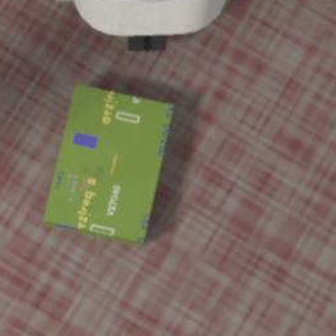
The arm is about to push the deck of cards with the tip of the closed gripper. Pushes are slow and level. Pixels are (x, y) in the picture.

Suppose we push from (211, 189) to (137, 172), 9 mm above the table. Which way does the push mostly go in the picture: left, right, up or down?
left

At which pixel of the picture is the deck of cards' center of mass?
(109, 165)

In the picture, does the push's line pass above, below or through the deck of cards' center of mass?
Through it

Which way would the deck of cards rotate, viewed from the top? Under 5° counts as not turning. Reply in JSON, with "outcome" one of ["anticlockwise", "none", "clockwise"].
{"outcome": "none"}
